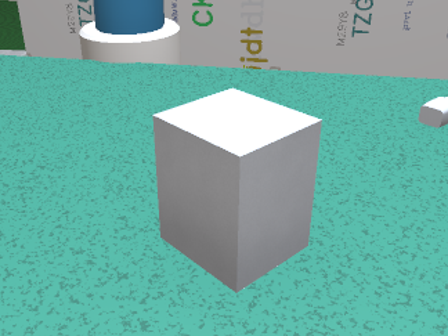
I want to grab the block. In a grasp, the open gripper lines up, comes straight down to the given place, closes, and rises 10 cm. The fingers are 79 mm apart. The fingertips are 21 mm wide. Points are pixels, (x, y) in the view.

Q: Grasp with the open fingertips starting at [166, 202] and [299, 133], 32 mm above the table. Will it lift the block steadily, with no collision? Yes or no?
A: Yes
